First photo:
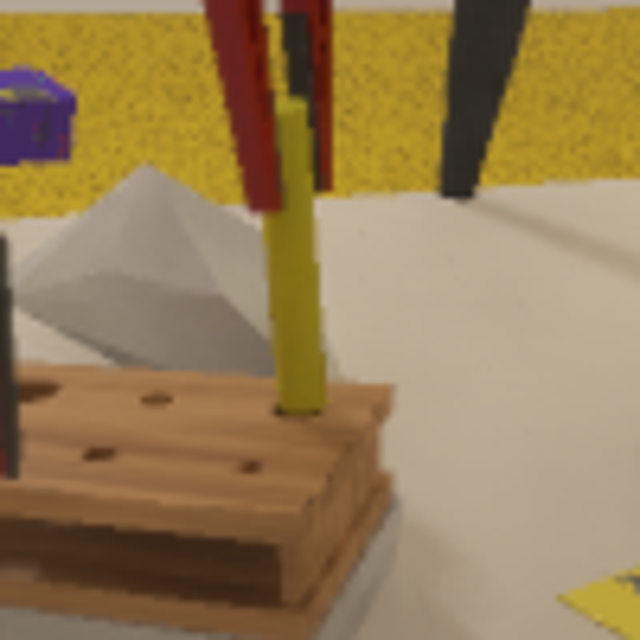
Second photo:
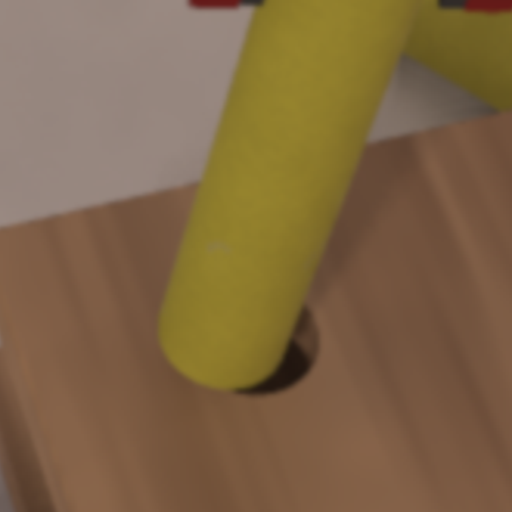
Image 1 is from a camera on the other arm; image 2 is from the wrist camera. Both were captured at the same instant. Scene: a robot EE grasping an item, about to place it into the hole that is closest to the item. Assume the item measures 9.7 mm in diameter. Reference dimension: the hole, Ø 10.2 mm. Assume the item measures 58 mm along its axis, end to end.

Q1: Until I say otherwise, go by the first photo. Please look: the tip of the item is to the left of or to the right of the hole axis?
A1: right
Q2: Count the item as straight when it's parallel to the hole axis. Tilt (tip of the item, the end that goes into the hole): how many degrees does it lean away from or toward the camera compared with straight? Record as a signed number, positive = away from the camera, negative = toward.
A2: 5°
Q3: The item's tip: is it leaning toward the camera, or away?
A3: away
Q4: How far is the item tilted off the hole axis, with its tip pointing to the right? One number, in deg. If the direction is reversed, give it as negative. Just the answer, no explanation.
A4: 3
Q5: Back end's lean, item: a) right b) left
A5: b
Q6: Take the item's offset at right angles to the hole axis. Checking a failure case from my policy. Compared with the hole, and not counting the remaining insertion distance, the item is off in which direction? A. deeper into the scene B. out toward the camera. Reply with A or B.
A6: A
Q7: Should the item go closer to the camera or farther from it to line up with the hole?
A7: Closer
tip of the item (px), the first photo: [303, 402]
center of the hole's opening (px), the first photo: [296, 409]
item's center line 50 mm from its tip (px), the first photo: [282, 148]
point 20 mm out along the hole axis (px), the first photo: [293, 309]
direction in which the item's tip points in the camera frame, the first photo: [0.14, 0.86, 0.50]
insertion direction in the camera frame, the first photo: [0.08, 0.90, 0.44]
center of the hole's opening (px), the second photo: [252, 336]
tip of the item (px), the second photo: [221, 332]
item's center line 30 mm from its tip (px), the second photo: [303, 97]
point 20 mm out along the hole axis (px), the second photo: [280, 187]
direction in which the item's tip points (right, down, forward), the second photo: [-0.10, 0.58, 0.81]
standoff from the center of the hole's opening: 1 mm
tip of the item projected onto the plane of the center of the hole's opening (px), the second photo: [220, 337]
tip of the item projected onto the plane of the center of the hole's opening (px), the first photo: [303, 405]
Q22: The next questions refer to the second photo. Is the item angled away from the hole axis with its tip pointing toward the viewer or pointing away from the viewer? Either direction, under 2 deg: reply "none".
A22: none
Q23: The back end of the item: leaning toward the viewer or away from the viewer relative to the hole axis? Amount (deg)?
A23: away, 1 deg
